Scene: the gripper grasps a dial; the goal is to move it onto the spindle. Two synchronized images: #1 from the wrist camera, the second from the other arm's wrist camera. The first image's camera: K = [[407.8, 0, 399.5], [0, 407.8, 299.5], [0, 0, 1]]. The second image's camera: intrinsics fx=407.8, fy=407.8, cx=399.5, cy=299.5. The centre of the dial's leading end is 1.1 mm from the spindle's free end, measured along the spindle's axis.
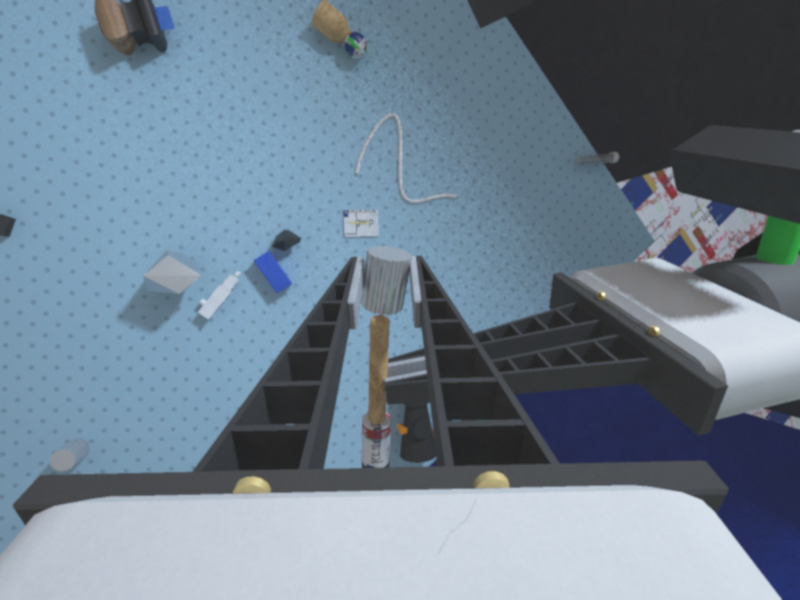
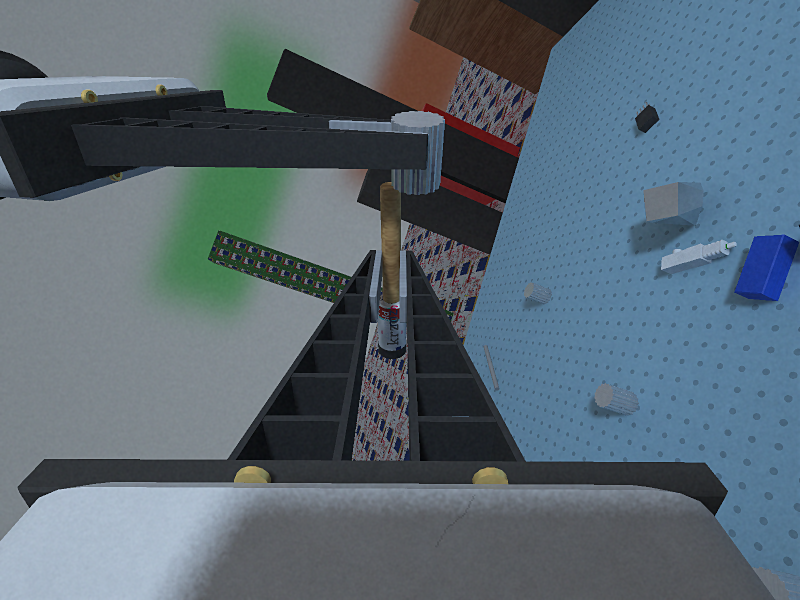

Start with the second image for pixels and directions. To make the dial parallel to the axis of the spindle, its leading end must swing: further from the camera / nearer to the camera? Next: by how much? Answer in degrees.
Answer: Nearer, 6°
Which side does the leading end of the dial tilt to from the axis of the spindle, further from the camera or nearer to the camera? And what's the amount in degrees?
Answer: Further, 6°
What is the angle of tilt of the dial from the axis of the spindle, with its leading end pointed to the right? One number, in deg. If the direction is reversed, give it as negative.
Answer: 0
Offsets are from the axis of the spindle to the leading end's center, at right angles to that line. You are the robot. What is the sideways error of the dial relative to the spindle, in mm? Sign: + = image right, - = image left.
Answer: +9.1 mm
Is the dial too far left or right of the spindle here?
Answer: right
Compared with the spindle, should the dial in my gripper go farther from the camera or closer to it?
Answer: It should go farther from the camera.
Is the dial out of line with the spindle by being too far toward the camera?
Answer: Yes
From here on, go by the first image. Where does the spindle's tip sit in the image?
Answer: (379, 318)
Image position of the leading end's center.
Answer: (381, 305)
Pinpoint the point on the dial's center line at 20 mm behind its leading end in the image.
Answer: (388, 259)
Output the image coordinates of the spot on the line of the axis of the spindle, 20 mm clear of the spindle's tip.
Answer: (381, 271)
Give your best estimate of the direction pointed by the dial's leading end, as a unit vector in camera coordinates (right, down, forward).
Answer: [-0.16, 0.90, 0.41]
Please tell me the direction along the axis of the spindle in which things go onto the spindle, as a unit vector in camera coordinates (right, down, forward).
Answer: [-0.05, 0.89, 0.44]
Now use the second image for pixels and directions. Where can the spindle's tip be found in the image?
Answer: (390, 184)
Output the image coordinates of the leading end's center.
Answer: (415, 184)
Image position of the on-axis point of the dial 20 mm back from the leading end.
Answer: (417, 126)
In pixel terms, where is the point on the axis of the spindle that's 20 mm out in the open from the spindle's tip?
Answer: (389, 126)
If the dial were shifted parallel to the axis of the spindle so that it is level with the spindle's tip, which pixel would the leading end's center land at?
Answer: (415, 187)
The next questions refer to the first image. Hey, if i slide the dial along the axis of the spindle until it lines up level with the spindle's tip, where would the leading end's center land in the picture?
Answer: (381, 307)
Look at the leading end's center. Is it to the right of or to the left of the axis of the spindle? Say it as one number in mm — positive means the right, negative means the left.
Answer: +0.5
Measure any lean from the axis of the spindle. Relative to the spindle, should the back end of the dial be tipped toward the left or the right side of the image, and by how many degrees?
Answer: Toward the left side, 6 degrees
